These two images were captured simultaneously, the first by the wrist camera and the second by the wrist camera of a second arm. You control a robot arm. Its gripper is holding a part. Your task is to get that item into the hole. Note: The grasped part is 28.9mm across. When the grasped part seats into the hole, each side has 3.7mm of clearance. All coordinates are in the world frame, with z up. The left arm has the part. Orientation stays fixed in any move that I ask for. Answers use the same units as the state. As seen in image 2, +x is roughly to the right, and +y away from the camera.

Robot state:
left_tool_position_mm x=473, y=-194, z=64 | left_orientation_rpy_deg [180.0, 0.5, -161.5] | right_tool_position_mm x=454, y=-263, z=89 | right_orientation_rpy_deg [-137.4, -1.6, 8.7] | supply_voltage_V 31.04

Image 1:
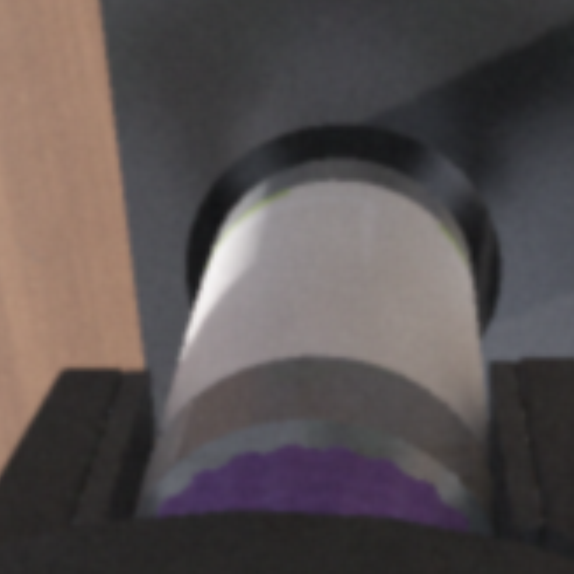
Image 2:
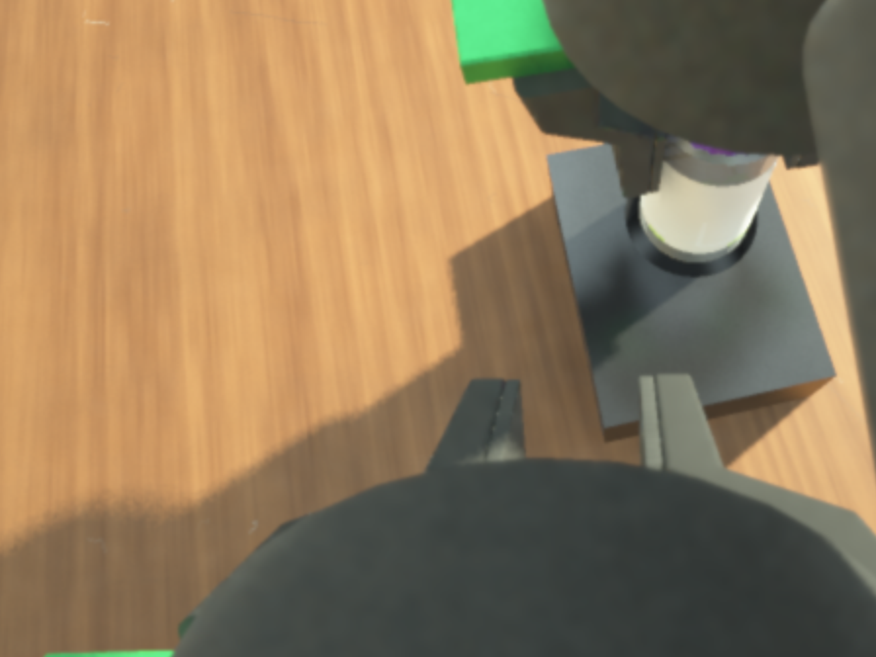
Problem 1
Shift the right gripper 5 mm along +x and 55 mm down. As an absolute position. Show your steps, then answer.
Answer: Now at x=454, y=-263, z=89
Move by x=5, y=0, z=-55
x: 454 + 5 = 459
y: -263 + 0 = -263
z: 89 - 55 = 34
Final answer: x=459, y=-263, z=34
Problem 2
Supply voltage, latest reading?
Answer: 31.04 V
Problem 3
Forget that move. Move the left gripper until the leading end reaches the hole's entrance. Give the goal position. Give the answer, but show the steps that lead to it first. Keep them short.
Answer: Now at x=473, y=-194, z=64
Move by x=0, y=1, z=-2
x: 473 + 0 = 473
y: -194 + 1 = -193
z: 64 - 2 = 62
Final answer: x=473, y=-193, z=62
